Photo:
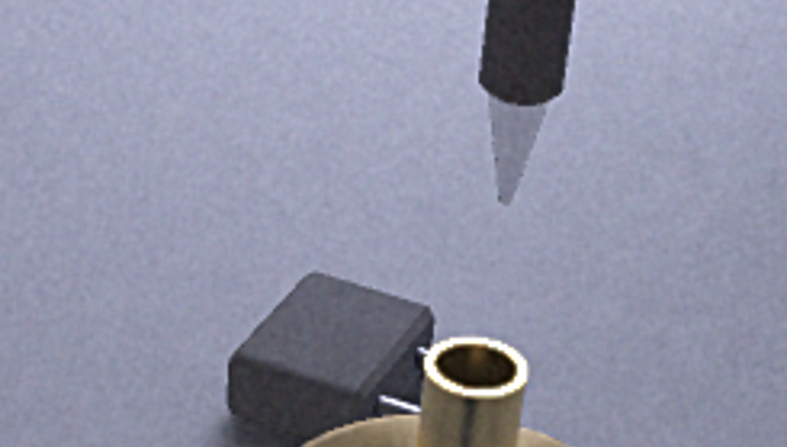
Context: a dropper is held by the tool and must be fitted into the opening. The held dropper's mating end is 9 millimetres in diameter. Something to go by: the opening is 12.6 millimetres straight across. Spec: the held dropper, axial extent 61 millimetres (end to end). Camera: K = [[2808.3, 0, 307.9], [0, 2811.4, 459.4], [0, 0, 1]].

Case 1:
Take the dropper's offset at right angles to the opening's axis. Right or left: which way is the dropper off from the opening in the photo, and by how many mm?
Right, 1.1 mm

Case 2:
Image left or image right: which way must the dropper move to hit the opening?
Image left

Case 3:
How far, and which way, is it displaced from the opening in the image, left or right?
1.1 mm right
